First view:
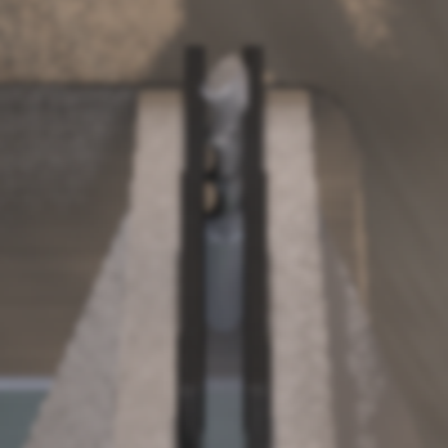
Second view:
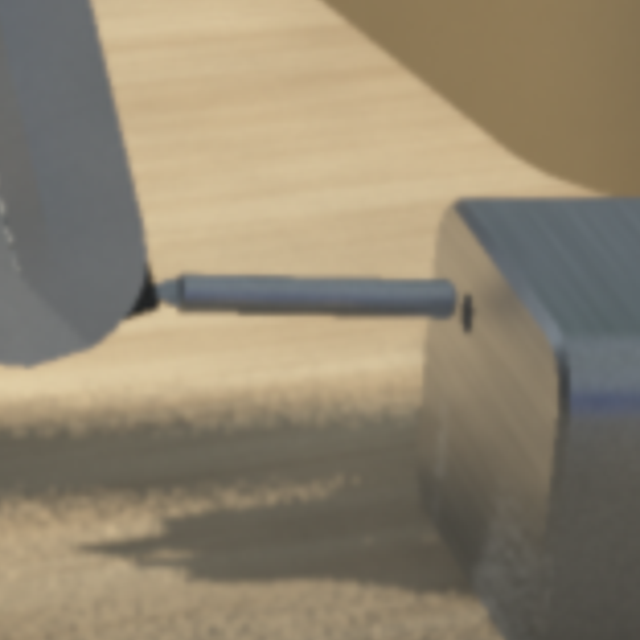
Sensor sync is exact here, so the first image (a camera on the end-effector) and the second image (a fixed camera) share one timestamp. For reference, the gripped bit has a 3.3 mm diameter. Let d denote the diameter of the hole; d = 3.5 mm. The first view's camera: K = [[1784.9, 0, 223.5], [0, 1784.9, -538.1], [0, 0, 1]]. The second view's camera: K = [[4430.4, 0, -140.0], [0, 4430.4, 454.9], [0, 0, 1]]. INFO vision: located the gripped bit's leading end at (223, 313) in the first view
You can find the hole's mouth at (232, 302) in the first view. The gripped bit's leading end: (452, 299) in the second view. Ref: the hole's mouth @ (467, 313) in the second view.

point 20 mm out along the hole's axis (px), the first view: (237, 216)
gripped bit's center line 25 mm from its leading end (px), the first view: (223, 213)
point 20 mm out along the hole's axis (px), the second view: (229, 314)
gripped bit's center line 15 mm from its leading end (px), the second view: (274, 295)
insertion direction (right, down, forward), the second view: [0.99, -0.01, 0.13]
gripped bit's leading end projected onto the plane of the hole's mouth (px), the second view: (471, 299)
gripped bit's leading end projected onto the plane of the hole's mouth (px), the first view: (223, 319)
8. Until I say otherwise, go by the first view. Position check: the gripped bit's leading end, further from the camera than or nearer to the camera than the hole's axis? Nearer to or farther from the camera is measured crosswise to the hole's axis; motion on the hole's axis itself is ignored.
nearer
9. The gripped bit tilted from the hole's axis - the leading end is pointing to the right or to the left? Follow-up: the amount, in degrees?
right, 1°
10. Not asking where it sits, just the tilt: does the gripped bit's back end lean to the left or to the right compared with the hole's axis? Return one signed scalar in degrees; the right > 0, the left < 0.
-1
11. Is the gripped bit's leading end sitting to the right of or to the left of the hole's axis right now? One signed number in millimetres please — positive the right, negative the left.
-0.8
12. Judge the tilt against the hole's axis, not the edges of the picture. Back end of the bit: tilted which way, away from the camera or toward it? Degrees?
Toward the camera, 2°
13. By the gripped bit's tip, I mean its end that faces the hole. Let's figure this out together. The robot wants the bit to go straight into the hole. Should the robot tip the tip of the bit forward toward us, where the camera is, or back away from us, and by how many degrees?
Forward toward us, 2 degrees.
